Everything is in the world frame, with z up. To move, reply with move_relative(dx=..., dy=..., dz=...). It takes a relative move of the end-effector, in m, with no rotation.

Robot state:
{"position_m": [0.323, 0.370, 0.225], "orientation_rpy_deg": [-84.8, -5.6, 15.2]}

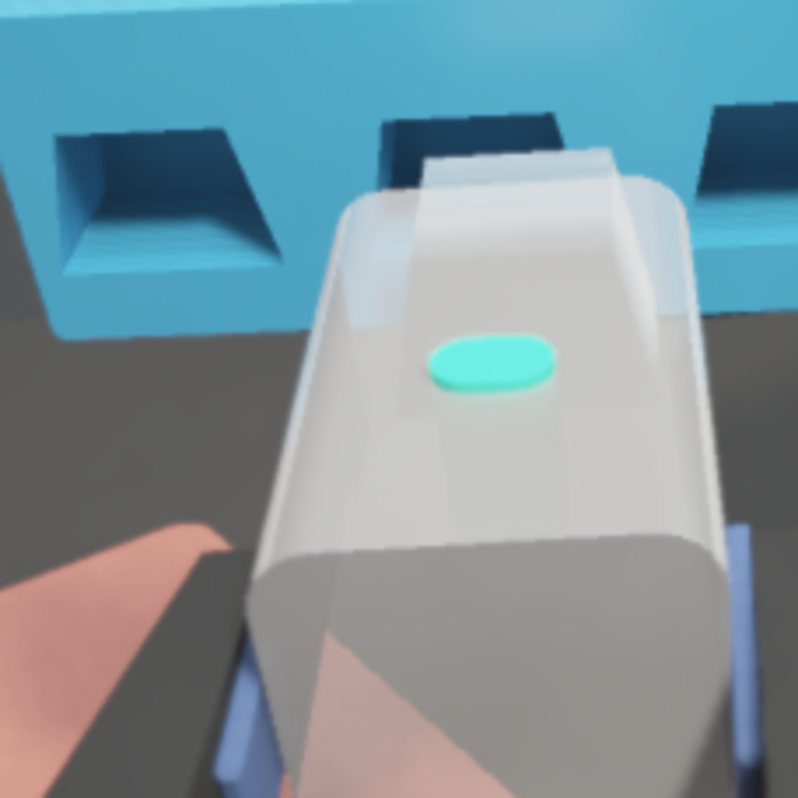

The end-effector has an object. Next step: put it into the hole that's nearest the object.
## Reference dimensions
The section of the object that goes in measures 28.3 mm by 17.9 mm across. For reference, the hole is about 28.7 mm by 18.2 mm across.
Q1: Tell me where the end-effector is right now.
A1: [0.323, 0.370, 0.225]
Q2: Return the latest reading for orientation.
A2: [-84.8, -5.6, 15.2]
